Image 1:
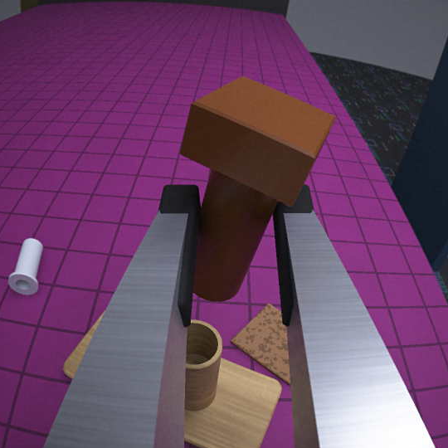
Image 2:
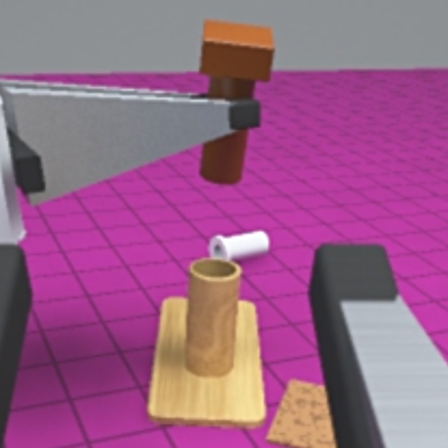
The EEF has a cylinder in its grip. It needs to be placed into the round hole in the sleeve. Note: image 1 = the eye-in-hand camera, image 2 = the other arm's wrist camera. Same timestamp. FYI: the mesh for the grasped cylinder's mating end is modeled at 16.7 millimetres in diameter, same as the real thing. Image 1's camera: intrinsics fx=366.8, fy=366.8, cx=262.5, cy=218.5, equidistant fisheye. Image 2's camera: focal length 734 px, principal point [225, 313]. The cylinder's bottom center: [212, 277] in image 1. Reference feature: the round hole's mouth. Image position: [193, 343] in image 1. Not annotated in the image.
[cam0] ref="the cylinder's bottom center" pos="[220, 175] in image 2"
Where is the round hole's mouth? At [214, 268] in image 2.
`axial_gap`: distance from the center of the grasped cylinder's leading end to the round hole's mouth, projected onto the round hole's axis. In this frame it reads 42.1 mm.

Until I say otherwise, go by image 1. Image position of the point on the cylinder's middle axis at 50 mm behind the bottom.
[267, 122]
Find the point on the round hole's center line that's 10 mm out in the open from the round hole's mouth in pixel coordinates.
[193, 329]
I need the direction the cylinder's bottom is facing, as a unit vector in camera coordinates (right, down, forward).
[-0.31, 0.73, 0.61]
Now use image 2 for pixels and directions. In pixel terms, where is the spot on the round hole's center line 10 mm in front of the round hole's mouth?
[216, 246]
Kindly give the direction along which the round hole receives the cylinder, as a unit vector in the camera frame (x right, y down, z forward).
[-0.06, 0.88, 0.47]
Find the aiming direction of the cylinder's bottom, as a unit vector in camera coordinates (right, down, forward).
[-0.12, 0.80, 0.59]
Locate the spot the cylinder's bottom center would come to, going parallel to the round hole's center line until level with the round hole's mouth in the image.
[214, 274]
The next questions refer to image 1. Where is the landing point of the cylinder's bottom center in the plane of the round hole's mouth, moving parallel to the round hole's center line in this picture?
[207, 349]
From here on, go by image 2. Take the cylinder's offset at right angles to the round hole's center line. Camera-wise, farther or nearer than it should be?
Nearer
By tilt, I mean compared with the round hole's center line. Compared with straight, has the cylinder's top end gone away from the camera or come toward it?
Toward
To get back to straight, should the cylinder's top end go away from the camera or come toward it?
Away
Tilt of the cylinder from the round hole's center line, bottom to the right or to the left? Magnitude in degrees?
Left, 3 degrees
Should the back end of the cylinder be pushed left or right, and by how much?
Left, 3°
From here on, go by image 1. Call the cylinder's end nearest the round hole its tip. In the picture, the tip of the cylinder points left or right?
left
